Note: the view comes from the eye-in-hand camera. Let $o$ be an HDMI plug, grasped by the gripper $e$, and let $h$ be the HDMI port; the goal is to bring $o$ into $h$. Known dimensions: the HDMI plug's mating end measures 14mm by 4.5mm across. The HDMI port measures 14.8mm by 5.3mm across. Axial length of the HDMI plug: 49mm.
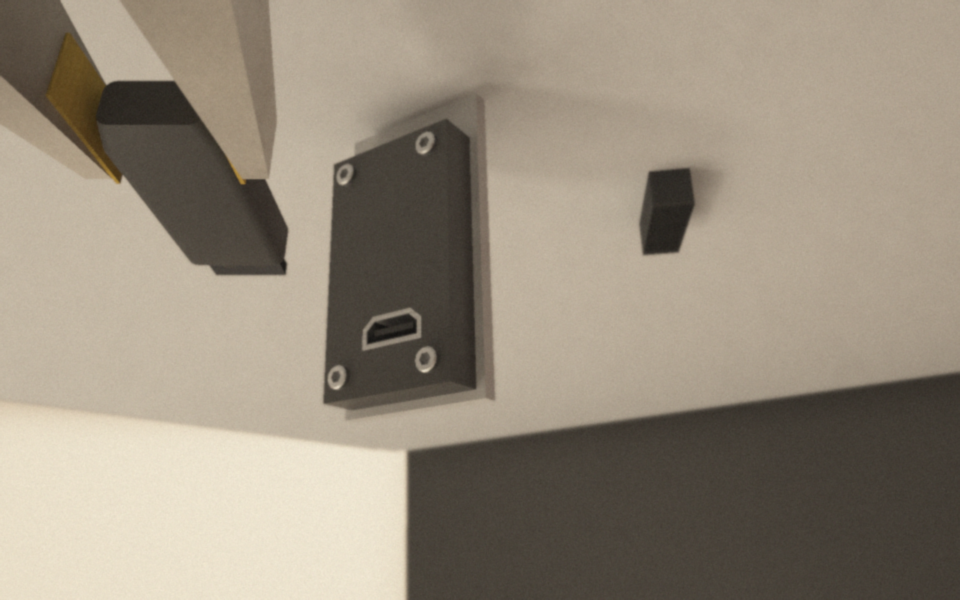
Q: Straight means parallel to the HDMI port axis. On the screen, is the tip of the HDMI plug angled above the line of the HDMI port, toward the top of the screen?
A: No
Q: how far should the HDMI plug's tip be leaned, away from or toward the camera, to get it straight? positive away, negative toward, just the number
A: -28°
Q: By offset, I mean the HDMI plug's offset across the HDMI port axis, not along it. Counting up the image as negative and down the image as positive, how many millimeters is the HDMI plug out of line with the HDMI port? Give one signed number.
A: -1.9 mm
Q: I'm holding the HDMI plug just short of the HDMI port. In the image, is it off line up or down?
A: up
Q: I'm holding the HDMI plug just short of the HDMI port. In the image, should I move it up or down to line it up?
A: down
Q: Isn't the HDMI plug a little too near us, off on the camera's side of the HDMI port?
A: No
